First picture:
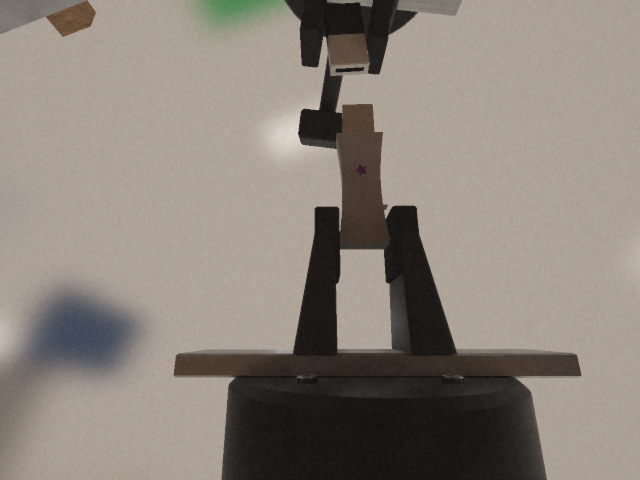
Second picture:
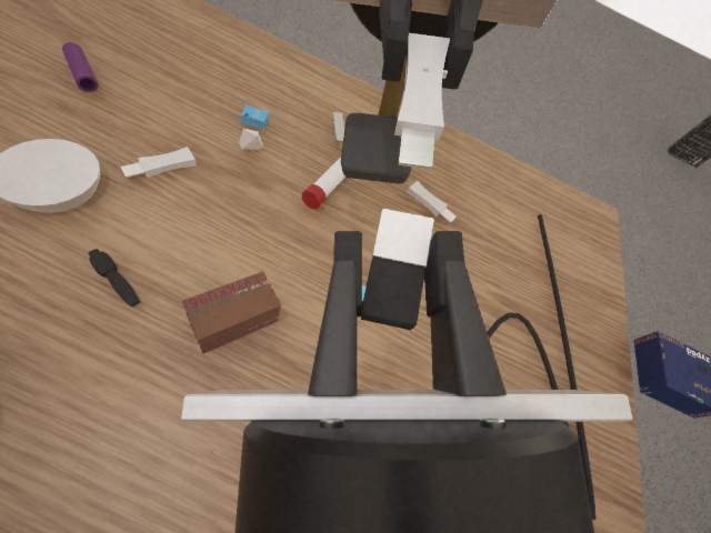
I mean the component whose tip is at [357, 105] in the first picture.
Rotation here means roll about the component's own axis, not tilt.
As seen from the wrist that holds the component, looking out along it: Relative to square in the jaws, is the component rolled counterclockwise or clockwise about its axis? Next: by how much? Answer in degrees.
0.0 degrees
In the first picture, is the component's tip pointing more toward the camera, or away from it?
Away
